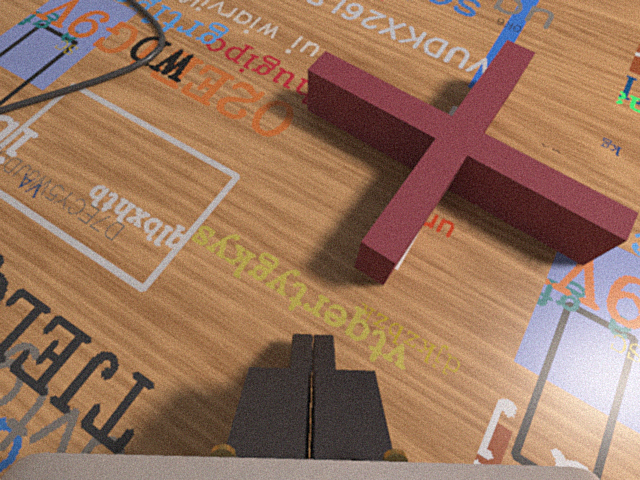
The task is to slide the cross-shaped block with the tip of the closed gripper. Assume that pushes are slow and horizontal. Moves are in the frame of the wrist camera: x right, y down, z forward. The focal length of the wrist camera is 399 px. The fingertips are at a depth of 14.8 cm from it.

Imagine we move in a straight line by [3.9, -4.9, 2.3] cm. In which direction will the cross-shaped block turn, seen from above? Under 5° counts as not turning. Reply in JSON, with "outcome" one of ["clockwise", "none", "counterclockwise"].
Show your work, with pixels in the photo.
The push goes from [312, 347] to [405, 218].
In the photo, it goes mostly up.
The center of mass is at [449, 154]. Projected to the push's height, it's at [445, 162].
The push's line passes through the center of mass.
Pushing up, through the center of mass, slides it with almost no turn.
Answer: {"outcome": "none"}
